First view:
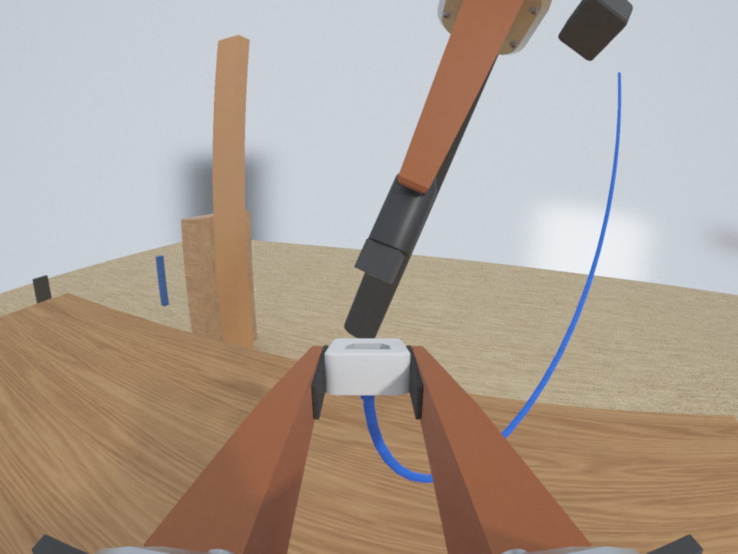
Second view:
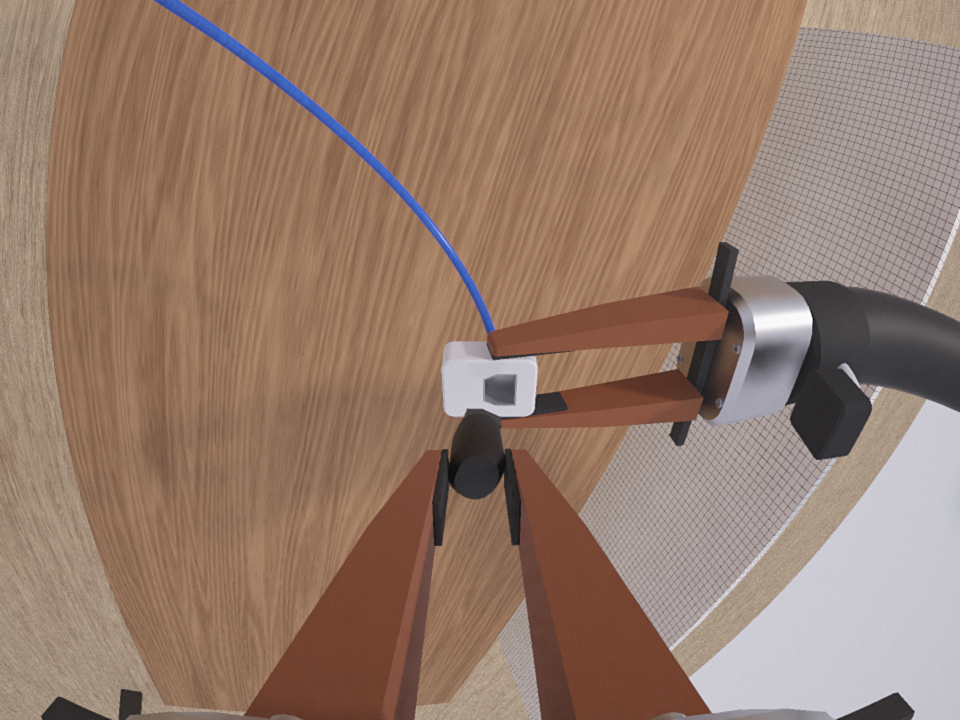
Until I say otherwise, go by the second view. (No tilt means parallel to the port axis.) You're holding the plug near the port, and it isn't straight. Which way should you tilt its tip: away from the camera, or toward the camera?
toward
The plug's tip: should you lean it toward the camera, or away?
toward
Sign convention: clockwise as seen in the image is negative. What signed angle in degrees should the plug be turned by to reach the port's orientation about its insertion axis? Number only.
25
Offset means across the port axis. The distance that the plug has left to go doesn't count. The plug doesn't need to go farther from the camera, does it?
Yes, it does.
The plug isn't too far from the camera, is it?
No, it isn't.
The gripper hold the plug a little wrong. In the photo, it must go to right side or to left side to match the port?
Right side
